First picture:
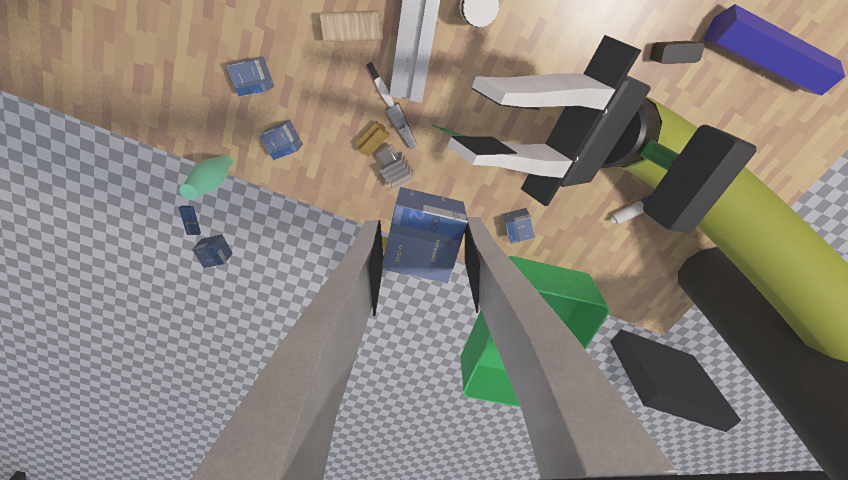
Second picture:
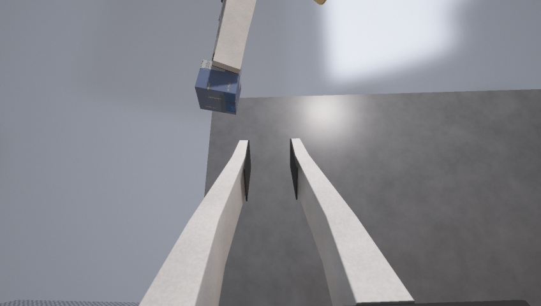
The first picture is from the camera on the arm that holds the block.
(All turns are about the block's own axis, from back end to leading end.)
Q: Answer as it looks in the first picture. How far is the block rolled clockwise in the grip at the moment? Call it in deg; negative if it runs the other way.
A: 15
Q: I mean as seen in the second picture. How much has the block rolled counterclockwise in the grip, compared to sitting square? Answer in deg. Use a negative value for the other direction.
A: 15
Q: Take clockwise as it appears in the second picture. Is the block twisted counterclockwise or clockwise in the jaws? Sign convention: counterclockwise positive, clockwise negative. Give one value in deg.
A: 15
